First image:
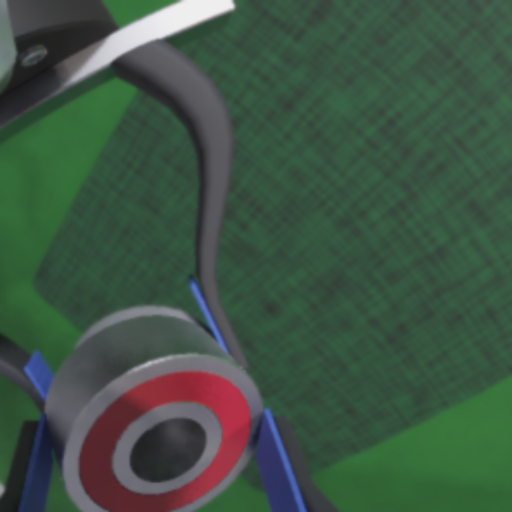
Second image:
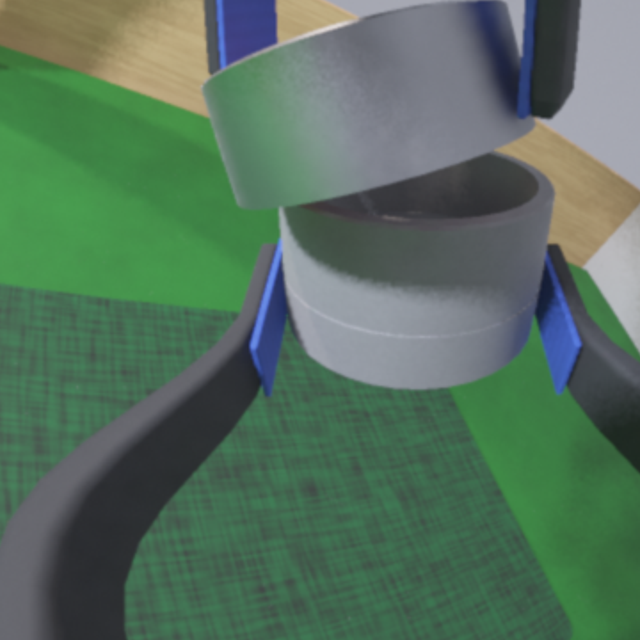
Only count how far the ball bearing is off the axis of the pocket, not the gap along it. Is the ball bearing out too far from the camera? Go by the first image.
No
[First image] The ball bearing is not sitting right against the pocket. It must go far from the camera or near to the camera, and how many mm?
Far from the camera, by 15.5 mm.
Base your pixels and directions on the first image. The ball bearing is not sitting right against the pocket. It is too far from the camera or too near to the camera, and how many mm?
Too near to the camera, by 15.5 mm.
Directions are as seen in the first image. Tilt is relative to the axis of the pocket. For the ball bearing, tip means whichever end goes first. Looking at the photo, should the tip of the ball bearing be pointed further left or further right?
It should be pointed further right.
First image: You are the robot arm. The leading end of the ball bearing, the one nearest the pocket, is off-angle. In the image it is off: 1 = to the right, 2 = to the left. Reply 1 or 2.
2
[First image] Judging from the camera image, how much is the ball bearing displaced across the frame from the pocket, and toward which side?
2.0 mm toward the left
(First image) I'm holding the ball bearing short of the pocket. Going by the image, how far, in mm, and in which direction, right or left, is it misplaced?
2.0 mm, left
